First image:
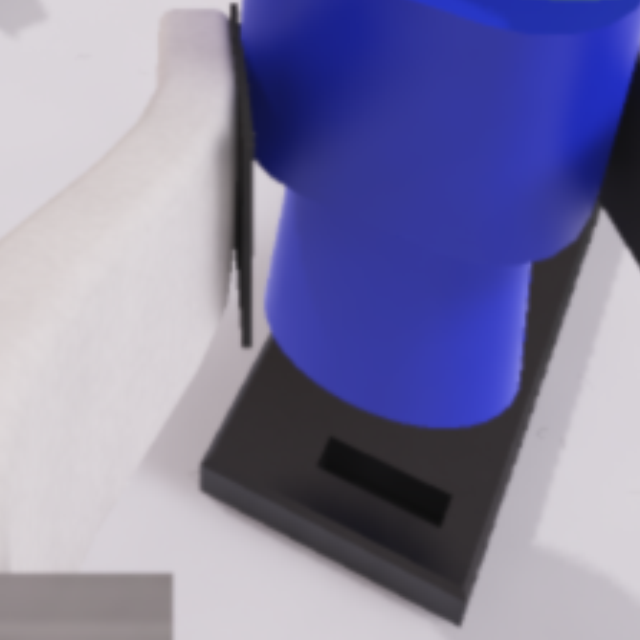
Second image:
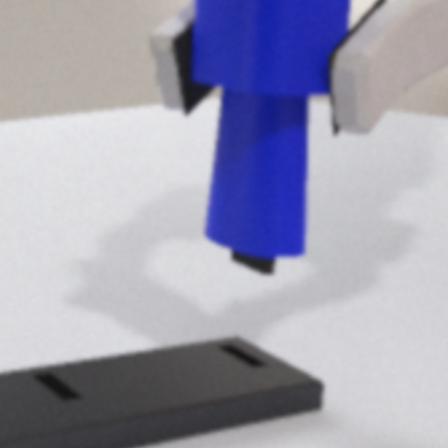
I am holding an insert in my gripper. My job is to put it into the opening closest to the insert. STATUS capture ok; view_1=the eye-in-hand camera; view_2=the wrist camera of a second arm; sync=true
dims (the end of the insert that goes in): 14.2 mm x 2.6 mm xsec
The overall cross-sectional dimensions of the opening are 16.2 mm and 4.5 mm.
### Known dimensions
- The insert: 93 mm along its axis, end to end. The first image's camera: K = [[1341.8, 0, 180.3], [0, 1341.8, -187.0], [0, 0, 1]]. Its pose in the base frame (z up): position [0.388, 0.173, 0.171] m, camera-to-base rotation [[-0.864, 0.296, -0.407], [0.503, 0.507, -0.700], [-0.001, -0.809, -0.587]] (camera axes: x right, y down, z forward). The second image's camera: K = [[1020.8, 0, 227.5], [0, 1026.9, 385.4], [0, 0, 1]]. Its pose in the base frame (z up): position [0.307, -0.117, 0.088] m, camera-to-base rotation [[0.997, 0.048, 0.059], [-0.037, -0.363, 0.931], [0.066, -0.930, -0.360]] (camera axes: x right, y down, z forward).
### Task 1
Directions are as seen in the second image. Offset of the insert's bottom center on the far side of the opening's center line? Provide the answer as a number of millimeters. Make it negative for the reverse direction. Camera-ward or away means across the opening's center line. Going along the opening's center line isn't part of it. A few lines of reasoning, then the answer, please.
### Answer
The second image: bottom at (251, 267), opening at (242, 355)
The first image: bottom at (383, 365), opening at (383, 481)
Let g be the gap along the axis, d the offset away from the second image's camera, and s the offset to the right in the second image
s ≈ 0.7 mm
In the second image it looks 20.0 mm out along the axis: 0.94 g + 0.33 d = 20.0
In the first image it looks 11.7 mm out along the axis: 0.48 g - 0.65 d - 0.59 s = 11.7
Solving: g = 22.1 mm, d = -2.3 mm
So: -2.3
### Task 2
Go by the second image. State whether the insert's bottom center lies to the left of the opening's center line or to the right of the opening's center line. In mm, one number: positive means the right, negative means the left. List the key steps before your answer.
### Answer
Bottom at (251, 267), opening at (242, 355)
Gap along the axis ≈ 22.1 mm
Pushed straight in, it lands at (244, 359)
Its miss has a component of 3.1 px to the right
Scale that way ≈ 4.22 px/mm
Offset = 3.1 / 4.22 = 0.7 mm
So: 0.7
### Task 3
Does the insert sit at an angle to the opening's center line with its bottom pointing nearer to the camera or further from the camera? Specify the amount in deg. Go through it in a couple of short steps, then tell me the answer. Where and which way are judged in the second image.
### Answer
If it were straight, the insert would be seen about 76° from end-on
It's seen about 75° from end-on
Its top leans 76 - 75 = 1° nearer to the camera, so its bottom points further from the camera
So: Further, 1 degree
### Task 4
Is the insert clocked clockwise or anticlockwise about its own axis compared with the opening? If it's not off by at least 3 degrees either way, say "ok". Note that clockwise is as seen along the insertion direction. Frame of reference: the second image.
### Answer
ok
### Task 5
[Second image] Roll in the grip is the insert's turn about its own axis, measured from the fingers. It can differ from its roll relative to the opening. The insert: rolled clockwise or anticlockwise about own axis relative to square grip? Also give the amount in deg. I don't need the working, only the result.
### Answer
Clockwise, 28 degrees
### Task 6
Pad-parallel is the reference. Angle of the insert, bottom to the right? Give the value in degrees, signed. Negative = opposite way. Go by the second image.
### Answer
0
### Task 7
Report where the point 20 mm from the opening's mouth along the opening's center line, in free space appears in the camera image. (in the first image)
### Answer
(399, 390)
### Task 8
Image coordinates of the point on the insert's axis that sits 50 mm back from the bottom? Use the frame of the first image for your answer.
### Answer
(429, 55)
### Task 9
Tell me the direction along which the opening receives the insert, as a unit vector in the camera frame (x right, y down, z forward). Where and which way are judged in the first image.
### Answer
[0.00, 0.81, 0.59]
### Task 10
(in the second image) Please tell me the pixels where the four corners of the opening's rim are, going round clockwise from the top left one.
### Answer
(215, 346), (231, 344), (269, 365), (253, 368)
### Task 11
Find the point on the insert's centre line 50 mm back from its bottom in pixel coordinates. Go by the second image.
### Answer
(269, 35)
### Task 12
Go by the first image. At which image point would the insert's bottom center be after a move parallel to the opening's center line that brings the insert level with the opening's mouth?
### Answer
(368, 466)
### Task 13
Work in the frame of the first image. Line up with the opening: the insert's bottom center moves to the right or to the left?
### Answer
Right
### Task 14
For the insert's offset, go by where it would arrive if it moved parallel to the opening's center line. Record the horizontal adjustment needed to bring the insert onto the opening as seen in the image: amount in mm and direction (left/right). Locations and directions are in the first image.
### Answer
2.1 mm right
